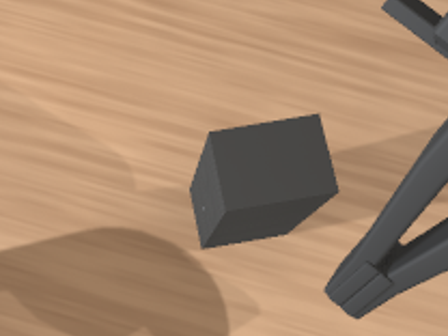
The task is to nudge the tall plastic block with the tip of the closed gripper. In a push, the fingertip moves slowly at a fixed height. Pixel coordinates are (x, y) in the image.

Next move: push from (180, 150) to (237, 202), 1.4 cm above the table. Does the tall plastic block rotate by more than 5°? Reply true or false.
true
